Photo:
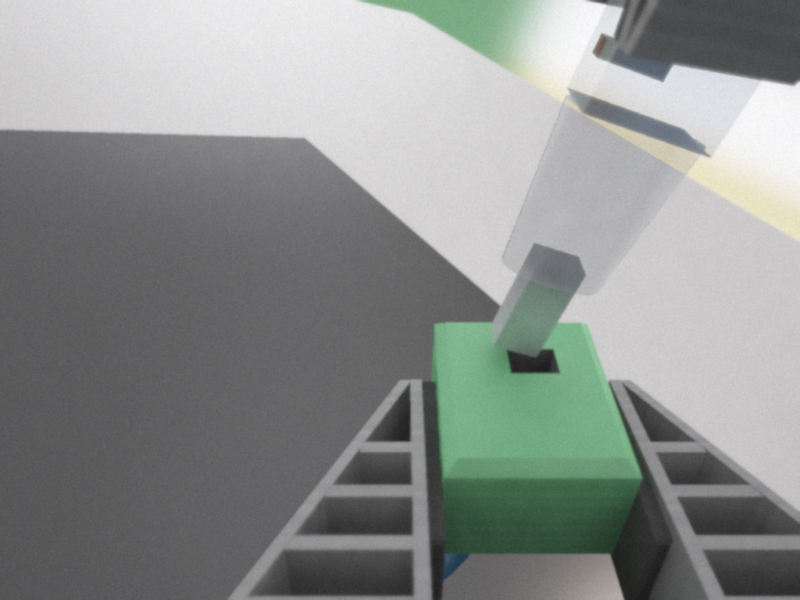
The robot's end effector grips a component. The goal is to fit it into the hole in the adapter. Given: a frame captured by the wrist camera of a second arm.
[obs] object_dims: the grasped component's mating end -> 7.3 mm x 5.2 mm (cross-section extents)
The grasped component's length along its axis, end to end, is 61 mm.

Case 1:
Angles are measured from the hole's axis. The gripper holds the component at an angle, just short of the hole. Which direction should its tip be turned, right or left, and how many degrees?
Right, 17 degrees

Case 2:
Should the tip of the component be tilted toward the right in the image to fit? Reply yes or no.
yes

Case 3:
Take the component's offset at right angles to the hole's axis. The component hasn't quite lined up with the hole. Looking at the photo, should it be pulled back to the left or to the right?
It should be pulled back to the right.

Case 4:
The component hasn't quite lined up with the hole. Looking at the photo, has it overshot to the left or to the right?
It has overshot to the left.

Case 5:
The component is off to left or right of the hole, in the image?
Left

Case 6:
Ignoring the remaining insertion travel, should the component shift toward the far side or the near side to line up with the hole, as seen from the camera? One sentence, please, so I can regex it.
It should shift toward the near side.

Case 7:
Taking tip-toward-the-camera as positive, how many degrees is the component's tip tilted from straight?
7 degrees

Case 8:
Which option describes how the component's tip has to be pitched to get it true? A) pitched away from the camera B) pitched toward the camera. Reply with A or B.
A

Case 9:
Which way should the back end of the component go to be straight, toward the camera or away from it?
Toward the camera, by 7°.
